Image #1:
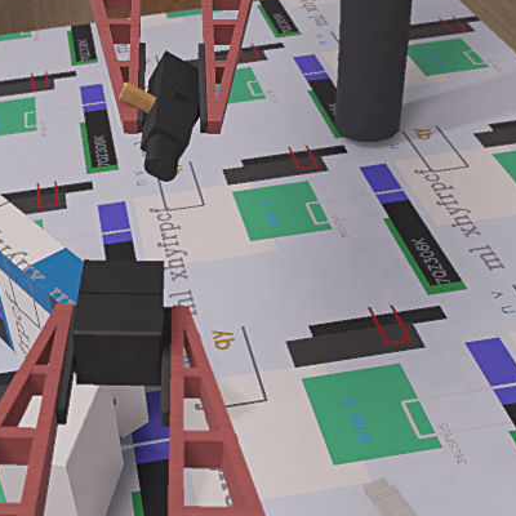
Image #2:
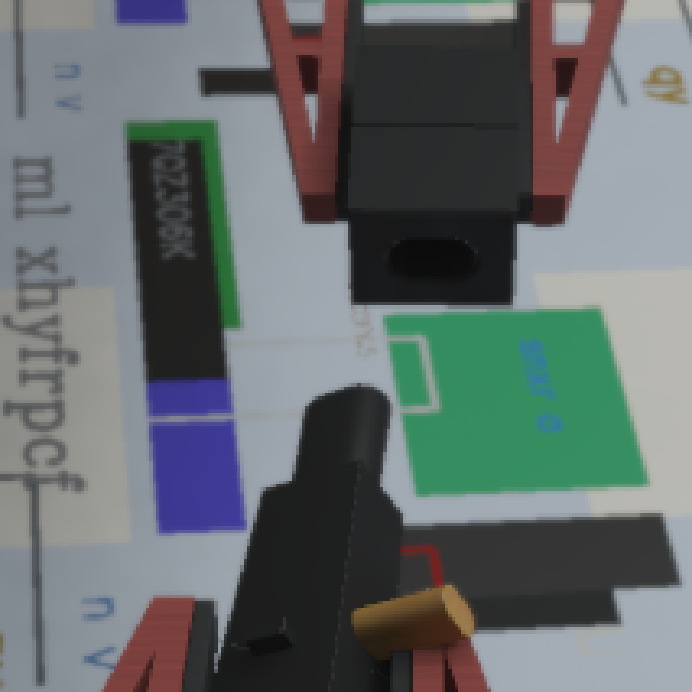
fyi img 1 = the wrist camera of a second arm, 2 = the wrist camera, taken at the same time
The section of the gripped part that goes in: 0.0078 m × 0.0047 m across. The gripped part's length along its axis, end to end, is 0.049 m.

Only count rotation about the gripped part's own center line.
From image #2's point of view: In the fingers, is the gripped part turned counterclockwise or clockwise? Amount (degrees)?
Counterclockwise, 28°
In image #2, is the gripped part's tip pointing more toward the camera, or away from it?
Away
